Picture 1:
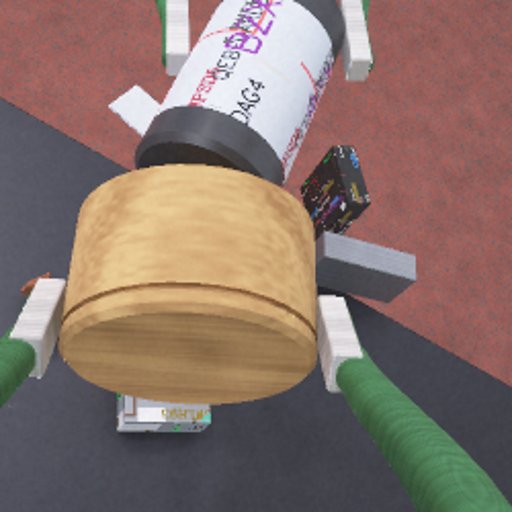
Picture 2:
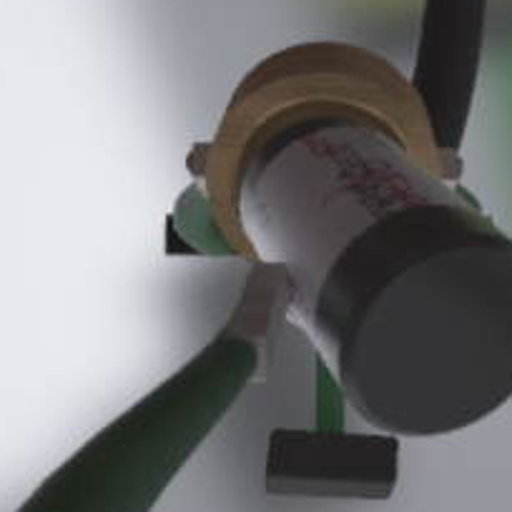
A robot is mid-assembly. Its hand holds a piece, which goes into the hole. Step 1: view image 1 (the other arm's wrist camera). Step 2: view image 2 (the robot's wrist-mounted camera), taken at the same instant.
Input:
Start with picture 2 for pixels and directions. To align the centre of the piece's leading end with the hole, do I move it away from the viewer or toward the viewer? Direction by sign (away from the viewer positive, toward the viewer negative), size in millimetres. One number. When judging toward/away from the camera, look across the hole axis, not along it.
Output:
5
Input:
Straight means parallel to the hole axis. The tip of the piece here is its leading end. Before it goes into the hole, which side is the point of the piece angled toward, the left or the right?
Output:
It's angled toward the left.
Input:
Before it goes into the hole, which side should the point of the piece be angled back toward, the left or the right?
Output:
It should be angled back toward the right.
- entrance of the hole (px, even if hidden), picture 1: [197, 235]
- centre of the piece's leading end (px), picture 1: [200, 190]
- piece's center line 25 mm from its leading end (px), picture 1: [231, 127]
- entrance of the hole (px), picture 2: [326, 186]
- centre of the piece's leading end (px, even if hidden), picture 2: [324, 195]
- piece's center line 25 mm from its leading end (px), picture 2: [358, 234]
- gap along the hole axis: 17 mm
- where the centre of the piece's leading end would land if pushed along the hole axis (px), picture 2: [326, 170]
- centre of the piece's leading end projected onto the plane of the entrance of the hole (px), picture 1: [196, 244]
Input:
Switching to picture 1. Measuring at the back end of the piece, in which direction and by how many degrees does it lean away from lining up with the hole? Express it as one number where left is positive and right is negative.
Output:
-19°
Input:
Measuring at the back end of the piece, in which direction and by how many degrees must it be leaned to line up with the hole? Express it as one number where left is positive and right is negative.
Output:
+19°
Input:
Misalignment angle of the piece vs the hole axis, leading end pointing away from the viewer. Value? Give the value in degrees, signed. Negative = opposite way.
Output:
-1
